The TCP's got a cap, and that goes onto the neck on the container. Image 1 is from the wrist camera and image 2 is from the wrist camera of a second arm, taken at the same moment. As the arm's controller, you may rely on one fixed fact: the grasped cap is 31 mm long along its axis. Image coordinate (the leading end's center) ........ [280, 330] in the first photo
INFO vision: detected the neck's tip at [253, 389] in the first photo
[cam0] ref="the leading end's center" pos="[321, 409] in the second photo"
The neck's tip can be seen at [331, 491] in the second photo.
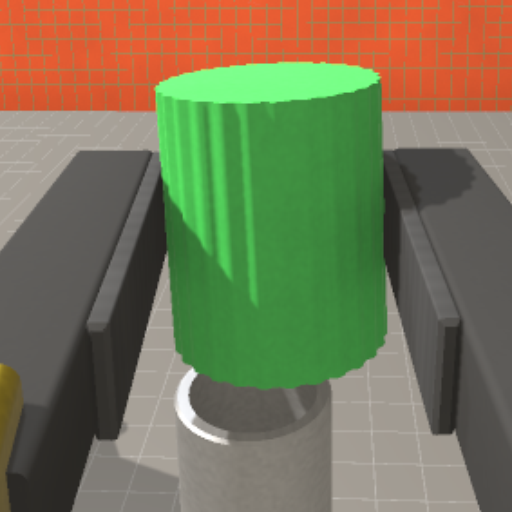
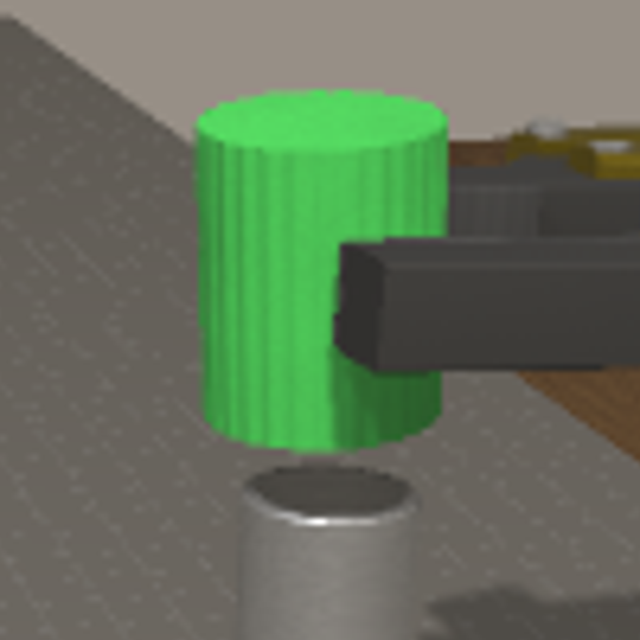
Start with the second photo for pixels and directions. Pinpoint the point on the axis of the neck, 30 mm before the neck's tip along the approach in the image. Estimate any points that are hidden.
[347, 209]
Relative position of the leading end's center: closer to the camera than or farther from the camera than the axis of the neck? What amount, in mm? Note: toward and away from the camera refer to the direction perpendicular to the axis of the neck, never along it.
3 mm farther
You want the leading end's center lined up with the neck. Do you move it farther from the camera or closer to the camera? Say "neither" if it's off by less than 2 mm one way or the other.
closer
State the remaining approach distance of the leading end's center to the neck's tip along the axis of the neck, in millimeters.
8 mm
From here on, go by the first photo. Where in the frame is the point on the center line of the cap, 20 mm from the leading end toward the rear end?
[272, 169]
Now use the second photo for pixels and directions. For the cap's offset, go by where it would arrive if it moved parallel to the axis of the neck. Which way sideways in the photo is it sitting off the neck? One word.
left
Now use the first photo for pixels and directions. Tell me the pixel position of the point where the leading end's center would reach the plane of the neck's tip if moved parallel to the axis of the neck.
[282, 388]
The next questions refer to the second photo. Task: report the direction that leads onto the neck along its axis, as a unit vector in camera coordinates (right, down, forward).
[-0.03, 0.90, 0.44]
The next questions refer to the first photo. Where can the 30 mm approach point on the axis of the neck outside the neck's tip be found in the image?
[246, 158]
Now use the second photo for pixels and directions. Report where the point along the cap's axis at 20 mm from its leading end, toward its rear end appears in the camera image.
[321, 223]
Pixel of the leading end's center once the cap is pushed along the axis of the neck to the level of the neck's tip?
[317, 481]
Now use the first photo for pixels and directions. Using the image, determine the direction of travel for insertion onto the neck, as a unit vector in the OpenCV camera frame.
[0.02, 0.97, 0.25]
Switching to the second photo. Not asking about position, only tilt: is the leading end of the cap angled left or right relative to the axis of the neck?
right
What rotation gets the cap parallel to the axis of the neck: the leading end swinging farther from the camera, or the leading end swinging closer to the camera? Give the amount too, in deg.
3° closer
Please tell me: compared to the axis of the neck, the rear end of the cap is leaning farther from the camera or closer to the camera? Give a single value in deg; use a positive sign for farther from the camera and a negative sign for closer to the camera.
-3
